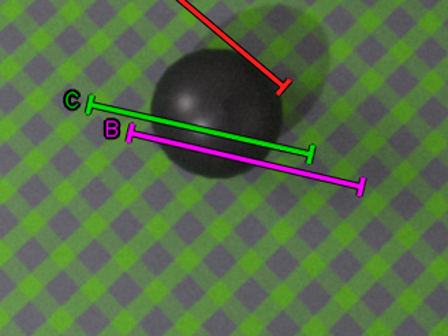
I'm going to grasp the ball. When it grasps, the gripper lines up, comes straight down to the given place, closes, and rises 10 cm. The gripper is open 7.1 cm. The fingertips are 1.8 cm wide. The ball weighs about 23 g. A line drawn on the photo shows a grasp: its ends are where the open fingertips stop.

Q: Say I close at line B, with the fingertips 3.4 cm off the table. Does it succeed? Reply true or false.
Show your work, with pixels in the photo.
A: Open fingertips: [130, 132] and [361, 186]
Way in: clear.
The fingers overlap it by 0.7 cm from their tips.
They meet a corner or a slope.
That's too steep for friction to hold.
Answer: false
